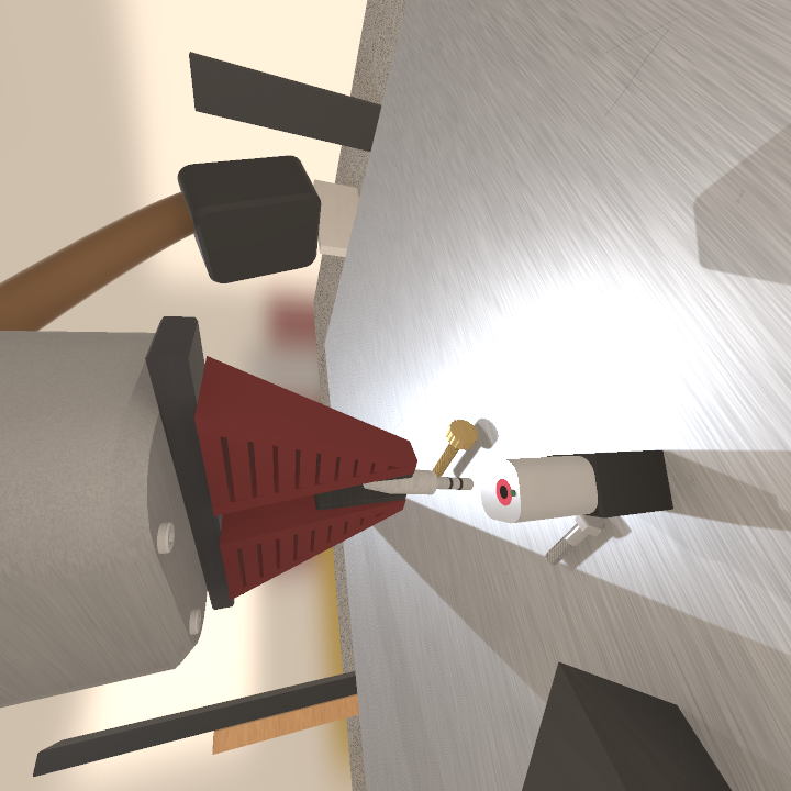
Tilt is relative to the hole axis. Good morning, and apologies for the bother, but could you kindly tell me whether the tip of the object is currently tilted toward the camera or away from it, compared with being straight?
Away
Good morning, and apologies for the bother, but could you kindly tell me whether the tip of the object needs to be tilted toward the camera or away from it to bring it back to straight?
Toward
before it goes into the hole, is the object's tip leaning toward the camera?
no
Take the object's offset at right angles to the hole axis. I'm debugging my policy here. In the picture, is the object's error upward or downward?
Upward
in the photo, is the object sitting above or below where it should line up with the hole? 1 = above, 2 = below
1
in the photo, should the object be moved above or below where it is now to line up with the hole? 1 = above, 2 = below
2
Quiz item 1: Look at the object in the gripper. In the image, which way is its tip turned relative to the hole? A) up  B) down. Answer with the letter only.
B
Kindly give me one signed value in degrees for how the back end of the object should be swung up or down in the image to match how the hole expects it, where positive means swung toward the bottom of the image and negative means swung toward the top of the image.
+5°
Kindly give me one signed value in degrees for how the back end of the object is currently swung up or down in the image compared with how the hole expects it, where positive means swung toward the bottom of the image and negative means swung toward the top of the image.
-5°
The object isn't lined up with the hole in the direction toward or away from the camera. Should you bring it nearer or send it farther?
Nearer
